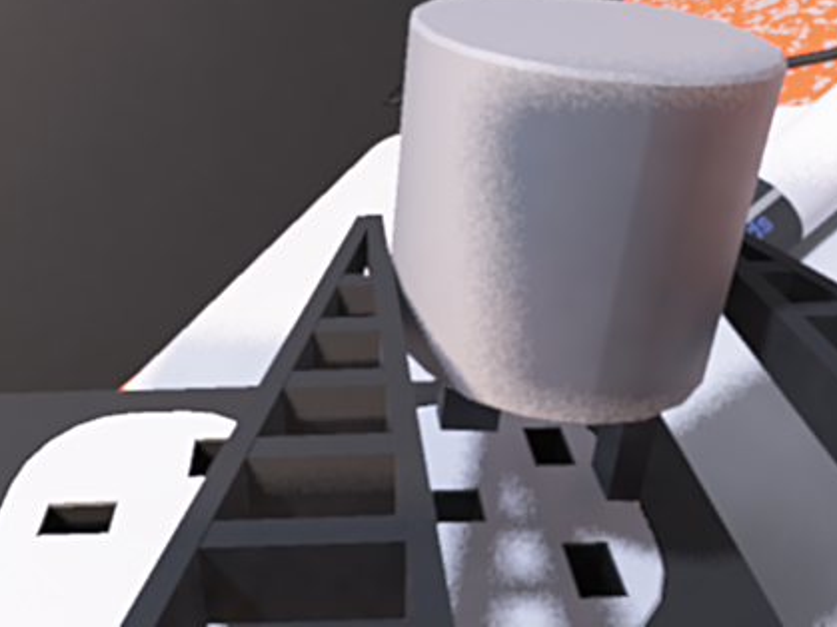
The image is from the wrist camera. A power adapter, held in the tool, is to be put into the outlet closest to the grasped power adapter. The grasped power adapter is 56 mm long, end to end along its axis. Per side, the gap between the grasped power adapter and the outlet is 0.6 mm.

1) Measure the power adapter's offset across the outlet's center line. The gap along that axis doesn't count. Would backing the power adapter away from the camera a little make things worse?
Yes
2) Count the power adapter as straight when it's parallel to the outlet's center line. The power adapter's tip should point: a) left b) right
b
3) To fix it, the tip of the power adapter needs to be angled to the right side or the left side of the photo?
It needs to be angled to the right side.
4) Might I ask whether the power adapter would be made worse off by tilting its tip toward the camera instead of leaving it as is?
Yes
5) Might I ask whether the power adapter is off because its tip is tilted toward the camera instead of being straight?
Yes
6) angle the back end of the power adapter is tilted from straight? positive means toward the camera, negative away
-2°
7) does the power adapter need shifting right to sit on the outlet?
no
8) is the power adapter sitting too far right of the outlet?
yes
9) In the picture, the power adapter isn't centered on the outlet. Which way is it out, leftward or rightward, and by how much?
Rightward, 1.7 mm
